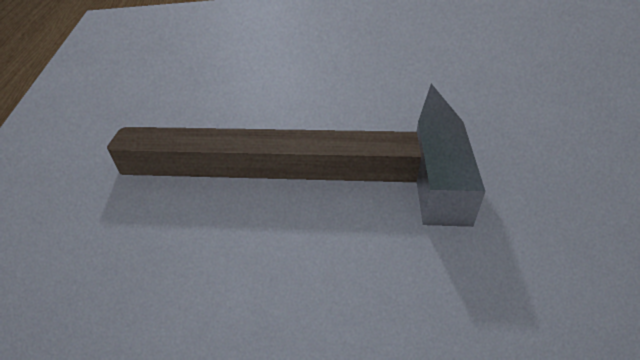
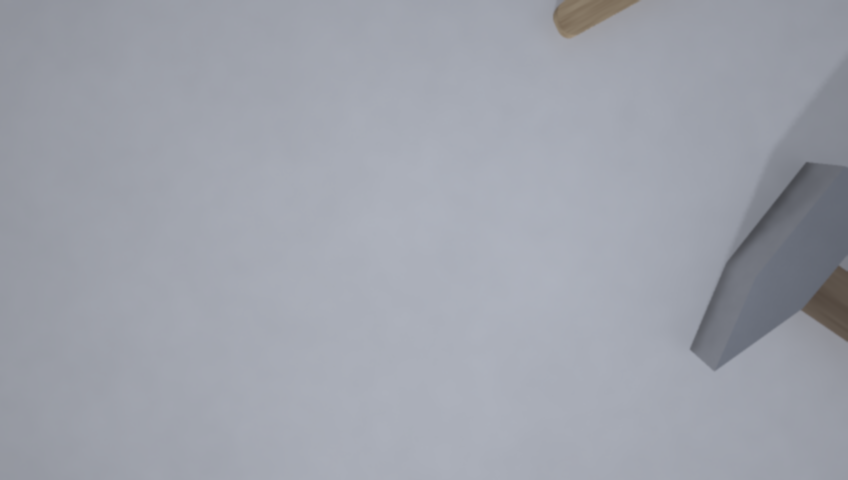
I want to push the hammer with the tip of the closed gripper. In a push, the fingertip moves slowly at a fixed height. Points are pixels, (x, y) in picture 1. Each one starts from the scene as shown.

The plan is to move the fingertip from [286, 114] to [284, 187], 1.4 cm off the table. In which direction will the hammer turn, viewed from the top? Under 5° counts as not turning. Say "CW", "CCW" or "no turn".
CCW

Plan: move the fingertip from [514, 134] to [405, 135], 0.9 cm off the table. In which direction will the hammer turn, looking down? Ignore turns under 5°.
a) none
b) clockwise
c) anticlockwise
c

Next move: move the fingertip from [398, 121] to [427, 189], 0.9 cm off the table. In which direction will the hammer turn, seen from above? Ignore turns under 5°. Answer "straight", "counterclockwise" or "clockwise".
counterclockwise

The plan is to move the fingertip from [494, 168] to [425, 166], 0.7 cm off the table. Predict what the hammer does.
It slides along with almost no turn.

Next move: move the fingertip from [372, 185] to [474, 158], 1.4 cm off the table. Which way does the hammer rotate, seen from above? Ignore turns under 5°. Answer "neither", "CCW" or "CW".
CCW

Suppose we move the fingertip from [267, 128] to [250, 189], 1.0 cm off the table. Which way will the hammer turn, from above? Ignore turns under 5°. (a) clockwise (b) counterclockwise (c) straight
b
